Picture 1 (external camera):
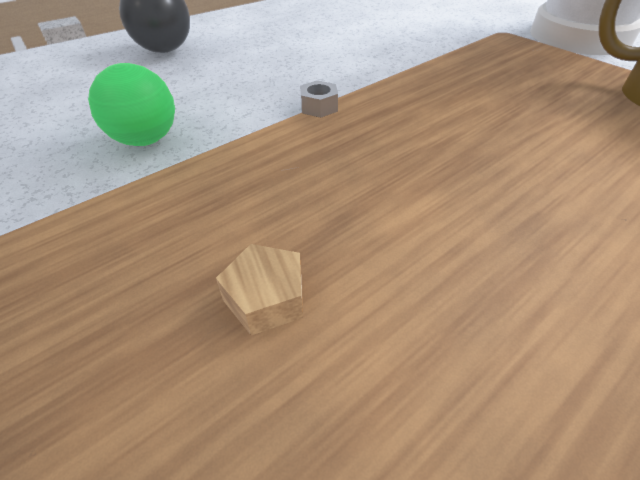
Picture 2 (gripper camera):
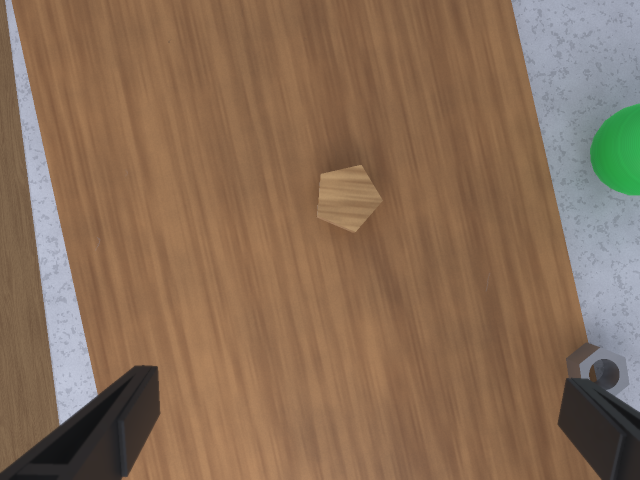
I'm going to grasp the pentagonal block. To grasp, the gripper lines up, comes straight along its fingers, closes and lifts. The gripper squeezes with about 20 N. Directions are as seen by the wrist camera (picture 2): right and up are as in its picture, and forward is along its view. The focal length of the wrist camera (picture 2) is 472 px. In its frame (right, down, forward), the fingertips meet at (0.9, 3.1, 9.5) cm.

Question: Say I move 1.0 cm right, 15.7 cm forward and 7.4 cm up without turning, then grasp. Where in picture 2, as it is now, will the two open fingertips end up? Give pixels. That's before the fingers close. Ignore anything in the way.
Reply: (278, 157) and (430, 163)

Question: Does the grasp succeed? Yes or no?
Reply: No

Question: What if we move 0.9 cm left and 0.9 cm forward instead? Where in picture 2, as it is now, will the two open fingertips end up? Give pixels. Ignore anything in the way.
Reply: (133, 376) and (499, 387)

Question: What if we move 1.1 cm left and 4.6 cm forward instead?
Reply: (175, 341) and (447, 349)

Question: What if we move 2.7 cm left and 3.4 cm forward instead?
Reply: (101, 350) and (398, 358)
